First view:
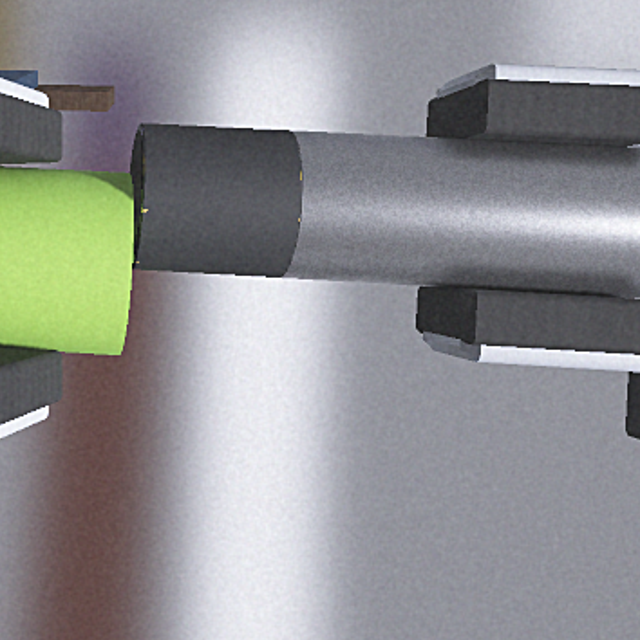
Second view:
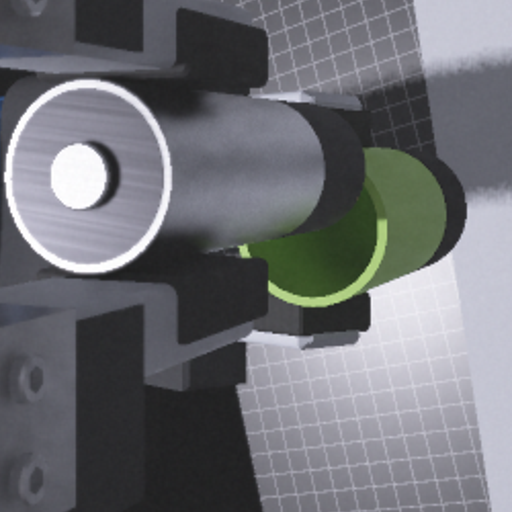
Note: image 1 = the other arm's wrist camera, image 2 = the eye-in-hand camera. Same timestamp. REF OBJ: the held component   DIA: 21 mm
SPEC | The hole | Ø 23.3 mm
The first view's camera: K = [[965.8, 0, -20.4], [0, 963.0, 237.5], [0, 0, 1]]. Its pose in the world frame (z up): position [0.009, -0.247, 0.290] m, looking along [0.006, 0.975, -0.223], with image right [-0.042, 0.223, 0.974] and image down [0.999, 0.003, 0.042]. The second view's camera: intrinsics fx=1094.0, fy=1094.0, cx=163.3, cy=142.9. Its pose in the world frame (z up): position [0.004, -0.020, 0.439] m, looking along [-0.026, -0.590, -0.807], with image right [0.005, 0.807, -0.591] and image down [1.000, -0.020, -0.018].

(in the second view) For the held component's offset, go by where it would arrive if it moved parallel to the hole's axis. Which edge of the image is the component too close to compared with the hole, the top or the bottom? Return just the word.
top
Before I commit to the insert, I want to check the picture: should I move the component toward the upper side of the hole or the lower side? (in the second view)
Move it toward the lower side in the picture.
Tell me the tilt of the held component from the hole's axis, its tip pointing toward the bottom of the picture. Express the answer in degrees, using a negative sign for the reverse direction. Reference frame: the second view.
0
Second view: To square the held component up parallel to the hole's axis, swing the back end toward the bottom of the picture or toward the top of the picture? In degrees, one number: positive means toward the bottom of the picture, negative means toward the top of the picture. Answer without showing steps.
0
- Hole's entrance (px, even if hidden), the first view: (123, 263)
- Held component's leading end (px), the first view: (133, 196)
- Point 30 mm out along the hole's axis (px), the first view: (336, 276)
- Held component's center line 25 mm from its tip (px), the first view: (311, 205)
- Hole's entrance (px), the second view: (308, 226)
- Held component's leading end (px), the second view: (304, 167)
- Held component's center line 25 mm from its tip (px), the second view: (245, 169)
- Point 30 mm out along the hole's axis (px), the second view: (237, 240)
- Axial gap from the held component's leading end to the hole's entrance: 1 mm
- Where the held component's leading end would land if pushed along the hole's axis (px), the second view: (305, 167)
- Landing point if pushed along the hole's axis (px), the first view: (127, 195)
